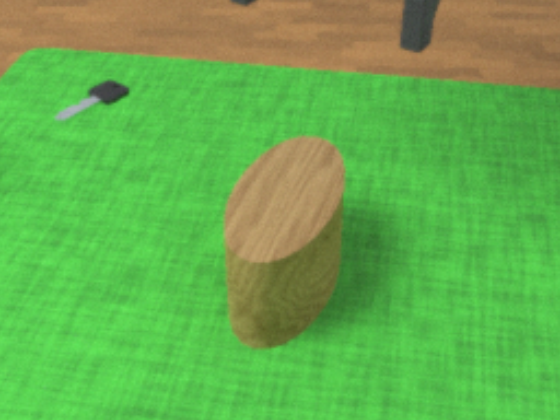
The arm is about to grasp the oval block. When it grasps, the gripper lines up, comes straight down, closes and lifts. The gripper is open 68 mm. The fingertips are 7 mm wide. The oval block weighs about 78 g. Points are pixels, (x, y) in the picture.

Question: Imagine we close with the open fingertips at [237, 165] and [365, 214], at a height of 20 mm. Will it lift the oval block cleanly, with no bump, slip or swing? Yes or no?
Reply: No
